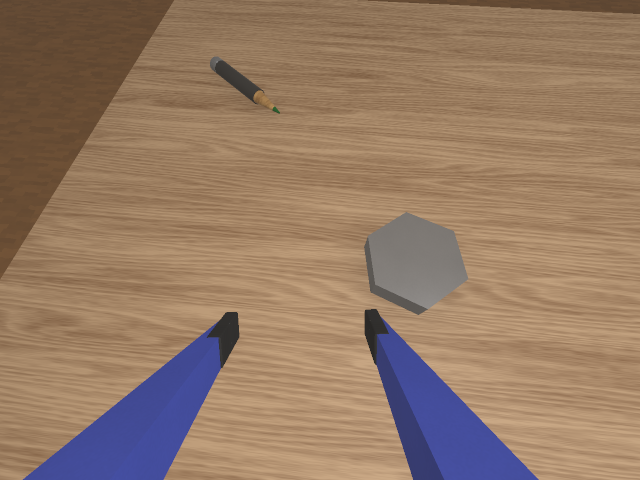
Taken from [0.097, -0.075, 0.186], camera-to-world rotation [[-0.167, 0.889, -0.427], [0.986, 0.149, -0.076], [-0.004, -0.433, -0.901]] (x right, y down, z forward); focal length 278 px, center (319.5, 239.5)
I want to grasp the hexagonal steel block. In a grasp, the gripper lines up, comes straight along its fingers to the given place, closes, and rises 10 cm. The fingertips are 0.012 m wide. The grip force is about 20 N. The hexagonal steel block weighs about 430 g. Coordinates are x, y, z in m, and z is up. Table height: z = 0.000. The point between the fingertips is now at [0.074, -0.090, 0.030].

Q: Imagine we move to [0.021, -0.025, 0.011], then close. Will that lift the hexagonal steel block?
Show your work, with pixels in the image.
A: Open fingertips: [363, 264] and [465, 262]
Their height above the table: 0.011 m
Way in: clear.
The fingers overlap it by 0.013 m from their tips.
Width at the pads: 0.058 m
Once gripped, the pads press on it head-on.
Weight: about 430 g
Center of mass: [412, 261]
The pads can hold that.
Answer: Yes.
